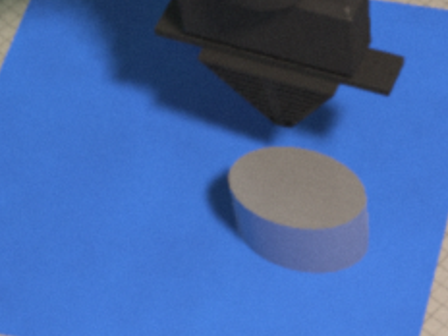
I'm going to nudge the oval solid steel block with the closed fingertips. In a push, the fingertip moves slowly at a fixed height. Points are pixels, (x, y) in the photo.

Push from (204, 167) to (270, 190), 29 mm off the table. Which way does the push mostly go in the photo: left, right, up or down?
right

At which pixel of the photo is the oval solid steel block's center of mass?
(299, 210)

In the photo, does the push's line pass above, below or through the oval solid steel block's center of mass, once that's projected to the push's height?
Through it

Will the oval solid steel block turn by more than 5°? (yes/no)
no
